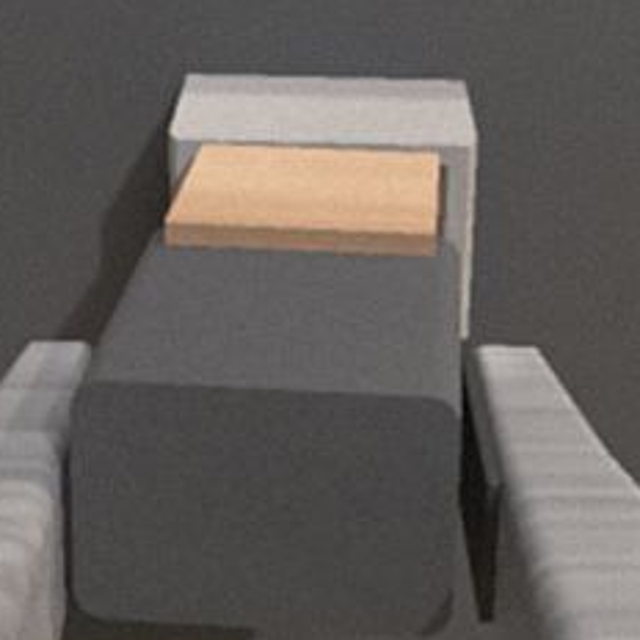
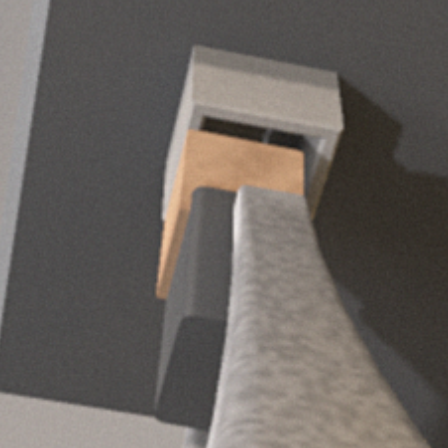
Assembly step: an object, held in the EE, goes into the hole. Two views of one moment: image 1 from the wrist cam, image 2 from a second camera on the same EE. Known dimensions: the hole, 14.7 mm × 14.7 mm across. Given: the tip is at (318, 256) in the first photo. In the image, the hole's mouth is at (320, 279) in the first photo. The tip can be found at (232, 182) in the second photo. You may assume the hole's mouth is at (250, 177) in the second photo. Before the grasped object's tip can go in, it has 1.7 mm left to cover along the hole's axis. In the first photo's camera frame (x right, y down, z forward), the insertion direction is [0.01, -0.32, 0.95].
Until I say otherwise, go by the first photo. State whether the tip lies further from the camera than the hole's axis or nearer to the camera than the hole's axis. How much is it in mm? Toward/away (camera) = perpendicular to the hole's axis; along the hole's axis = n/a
2.2 mm nearer

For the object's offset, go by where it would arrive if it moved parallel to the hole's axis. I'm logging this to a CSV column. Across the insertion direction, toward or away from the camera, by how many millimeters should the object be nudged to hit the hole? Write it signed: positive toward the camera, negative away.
-2.2

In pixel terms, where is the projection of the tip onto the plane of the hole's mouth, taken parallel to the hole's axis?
(319, 246)

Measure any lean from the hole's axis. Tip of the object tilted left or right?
Right

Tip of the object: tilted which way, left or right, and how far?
3° to the right

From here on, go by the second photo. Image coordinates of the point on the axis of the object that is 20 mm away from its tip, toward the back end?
(226, 293)

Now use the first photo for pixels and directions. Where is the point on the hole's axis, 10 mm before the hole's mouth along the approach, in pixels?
(317, 344)

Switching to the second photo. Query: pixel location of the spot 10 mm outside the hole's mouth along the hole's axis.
(250, 225)

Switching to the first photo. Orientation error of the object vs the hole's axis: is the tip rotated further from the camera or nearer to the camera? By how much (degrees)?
1° further

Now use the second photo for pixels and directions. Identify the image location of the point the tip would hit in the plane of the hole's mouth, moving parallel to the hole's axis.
(232, 174)

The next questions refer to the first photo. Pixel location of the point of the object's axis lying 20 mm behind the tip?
(289, 389)

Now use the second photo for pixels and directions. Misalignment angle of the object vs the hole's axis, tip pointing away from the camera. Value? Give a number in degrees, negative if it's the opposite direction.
-3

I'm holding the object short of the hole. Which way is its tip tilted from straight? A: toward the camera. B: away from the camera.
A
